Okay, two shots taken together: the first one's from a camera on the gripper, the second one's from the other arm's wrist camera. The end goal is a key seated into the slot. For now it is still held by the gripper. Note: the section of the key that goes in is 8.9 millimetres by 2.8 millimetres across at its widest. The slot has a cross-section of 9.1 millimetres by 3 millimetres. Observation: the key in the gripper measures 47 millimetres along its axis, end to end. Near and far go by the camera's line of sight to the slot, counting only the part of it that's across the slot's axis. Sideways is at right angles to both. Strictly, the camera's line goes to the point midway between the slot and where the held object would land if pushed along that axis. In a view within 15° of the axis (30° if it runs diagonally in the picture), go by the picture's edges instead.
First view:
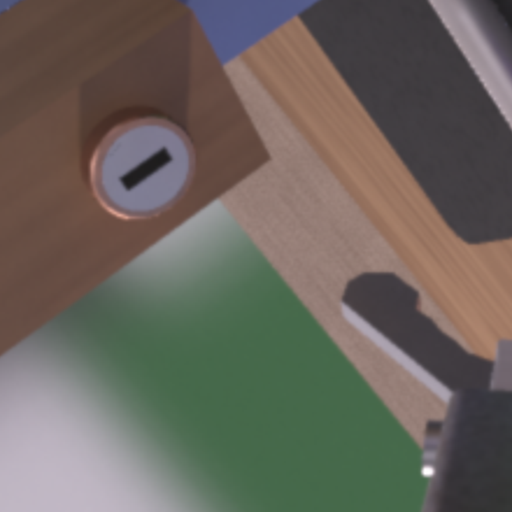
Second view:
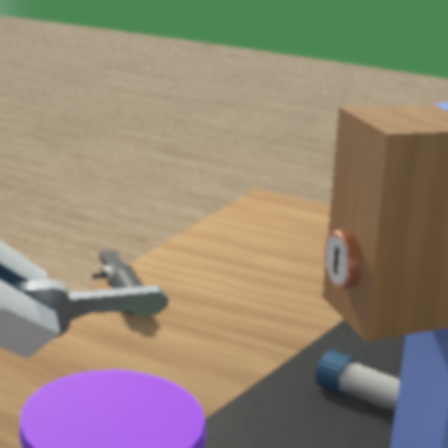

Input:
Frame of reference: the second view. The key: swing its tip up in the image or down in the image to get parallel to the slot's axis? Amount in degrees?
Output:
0°
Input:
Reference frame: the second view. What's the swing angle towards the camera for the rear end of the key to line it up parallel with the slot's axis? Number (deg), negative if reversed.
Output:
0
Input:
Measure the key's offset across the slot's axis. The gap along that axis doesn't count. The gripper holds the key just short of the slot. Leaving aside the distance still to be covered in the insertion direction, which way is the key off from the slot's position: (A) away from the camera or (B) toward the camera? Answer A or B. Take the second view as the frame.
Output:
A
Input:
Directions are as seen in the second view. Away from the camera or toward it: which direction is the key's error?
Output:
Away from the camera.
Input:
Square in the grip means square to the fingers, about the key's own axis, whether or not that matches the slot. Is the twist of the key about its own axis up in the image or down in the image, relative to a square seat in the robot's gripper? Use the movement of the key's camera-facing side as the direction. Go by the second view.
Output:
up
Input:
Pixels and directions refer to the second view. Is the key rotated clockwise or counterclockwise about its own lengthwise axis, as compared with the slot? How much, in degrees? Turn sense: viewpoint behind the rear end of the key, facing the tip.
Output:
clockwise, 14°
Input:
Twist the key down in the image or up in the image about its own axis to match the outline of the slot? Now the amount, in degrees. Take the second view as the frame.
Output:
up, 14°
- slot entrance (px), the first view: [146, 168]
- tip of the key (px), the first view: [357, 284]
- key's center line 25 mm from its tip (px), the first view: [471, 374]
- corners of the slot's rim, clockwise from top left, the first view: [118, 178], [164, 145], [173, 159], [127, 191]
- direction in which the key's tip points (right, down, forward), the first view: [-0.64, -0.48, 0.60]
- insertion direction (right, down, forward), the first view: [-0.64, -0.48, 0.60]
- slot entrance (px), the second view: [336, 260]
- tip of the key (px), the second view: [167, 299]
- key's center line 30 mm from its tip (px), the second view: [64, 308]
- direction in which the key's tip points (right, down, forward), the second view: [0.91, -0.03, 0.41]
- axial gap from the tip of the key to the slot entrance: 53.7 mm
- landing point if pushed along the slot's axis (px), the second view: [336, 281]
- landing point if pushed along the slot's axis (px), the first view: [175, 139]
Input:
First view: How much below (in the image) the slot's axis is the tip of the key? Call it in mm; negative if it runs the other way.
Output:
-6.6
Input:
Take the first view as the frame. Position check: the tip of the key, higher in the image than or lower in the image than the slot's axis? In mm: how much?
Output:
higher, 6.6 mm
